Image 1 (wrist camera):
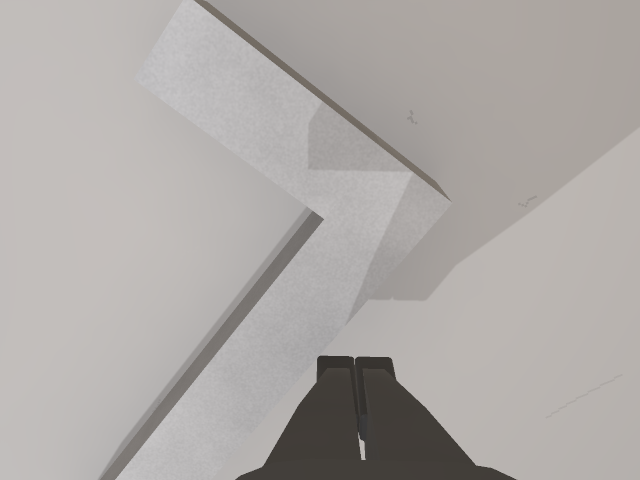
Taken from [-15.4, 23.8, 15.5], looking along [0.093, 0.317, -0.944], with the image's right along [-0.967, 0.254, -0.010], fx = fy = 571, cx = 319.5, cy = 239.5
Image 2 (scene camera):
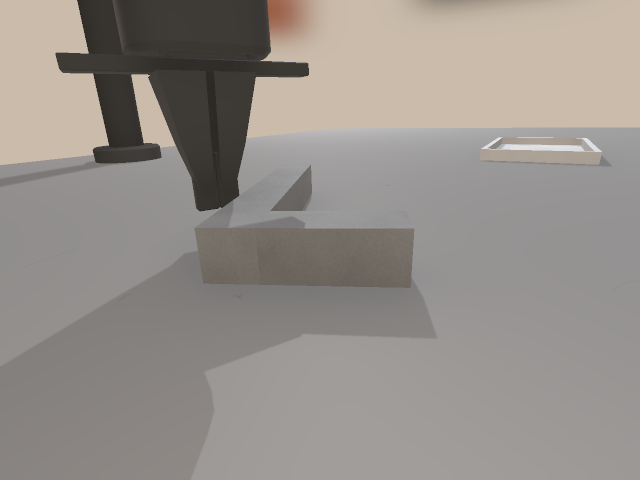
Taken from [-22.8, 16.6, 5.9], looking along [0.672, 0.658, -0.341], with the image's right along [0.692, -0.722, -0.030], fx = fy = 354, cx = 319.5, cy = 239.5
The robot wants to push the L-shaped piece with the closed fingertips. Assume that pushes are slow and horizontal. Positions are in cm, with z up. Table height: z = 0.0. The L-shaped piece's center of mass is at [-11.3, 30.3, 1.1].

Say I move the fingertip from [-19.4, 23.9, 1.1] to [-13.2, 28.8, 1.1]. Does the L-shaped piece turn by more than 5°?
No

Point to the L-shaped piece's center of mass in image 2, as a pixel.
[286, 211]
